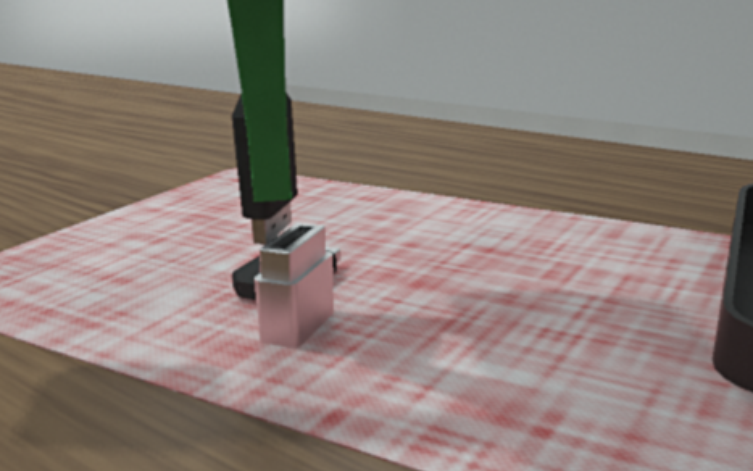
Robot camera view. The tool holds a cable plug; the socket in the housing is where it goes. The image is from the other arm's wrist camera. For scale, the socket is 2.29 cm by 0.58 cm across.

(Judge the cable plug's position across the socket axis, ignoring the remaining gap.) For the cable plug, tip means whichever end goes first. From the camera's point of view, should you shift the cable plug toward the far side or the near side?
The near side
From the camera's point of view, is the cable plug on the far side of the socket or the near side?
The far side
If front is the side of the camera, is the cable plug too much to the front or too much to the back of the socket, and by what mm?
Too much to the back, 3.2 mm.
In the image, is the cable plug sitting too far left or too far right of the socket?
Left
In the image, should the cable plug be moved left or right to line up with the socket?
Right
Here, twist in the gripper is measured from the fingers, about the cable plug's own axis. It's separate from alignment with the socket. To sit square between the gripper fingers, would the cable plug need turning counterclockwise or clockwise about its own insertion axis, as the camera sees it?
Counterclockwise
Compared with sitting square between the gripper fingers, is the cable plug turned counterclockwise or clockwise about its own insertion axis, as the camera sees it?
Clockwise
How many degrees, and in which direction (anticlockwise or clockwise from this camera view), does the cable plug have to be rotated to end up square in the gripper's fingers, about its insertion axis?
22.9°, anticlockwise
